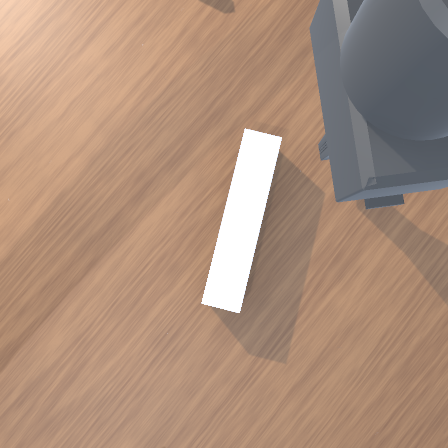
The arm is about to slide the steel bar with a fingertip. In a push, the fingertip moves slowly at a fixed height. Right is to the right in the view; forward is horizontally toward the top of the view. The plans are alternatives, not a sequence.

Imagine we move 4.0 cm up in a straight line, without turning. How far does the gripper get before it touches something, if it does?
All the way

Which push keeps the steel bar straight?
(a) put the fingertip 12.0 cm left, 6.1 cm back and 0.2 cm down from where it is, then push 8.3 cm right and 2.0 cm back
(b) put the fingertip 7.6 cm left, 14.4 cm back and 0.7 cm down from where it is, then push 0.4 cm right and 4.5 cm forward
(b)

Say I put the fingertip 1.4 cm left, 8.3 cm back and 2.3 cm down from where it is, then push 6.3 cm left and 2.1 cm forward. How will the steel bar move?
It slides, and turns clockwise by about 25° (seen from above).

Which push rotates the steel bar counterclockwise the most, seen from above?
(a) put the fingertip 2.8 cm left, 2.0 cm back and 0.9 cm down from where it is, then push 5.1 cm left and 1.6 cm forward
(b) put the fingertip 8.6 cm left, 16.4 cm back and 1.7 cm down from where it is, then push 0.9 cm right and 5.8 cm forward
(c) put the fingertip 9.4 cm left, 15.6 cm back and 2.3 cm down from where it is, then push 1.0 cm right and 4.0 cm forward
(a)

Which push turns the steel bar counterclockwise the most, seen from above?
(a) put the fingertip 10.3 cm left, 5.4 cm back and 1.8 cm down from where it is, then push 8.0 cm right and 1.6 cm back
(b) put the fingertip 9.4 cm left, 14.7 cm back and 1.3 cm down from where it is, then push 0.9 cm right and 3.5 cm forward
(a)

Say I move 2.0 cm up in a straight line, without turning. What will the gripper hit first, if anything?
Nothing

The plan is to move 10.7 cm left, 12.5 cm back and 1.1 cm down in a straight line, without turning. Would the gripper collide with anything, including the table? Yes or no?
Yes

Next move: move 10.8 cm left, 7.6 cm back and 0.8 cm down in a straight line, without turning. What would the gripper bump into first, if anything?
The steel bar
